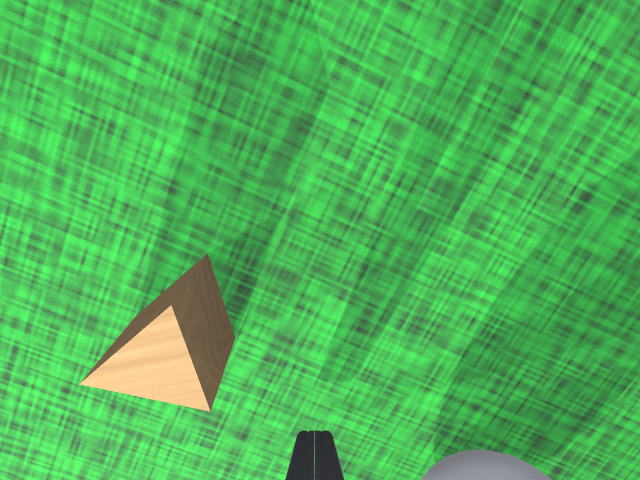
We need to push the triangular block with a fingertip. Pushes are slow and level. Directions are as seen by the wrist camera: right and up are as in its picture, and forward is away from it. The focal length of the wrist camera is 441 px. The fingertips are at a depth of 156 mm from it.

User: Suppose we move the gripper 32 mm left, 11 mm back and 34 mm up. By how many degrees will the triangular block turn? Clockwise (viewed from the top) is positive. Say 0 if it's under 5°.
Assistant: 0
